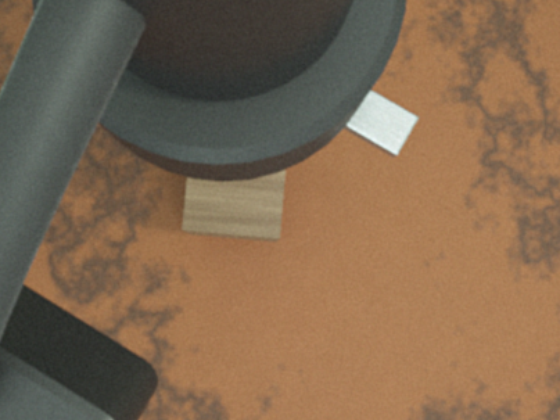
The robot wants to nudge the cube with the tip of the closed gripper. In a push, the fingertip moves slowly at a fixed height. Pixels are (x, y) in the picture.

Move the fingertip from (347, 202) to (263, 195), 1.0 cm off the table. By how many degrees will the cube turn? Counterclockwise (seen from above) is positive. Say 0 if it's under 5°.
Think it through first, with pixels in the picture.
In the picture, it goes mostly left.
The center of mass is at (236, 191).
The push's line passes through the center of mass.
Pushing left, through the center of mass, slides it with almost no turn.
Answer: 0
